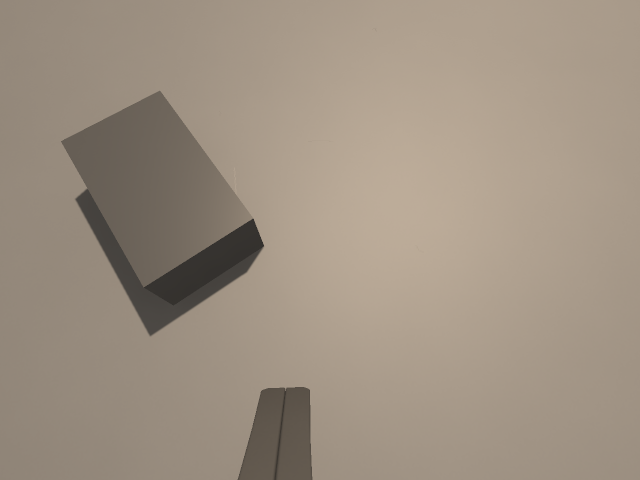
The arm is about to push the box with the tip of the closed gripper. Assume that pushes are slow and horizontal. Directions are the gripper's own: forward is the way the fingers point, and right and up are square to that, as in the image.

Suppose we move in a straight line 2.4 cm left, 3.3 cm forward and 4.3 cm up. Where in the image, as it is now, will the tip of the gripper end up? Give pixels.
(212, 217)

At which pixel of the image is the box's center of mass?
(166, 195)

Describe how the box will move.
It slides, and turns counterclockwise by about 5° (seen from above).

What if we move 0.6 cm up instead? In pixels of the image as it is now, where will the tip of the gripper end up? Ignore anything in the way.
(285, 375)
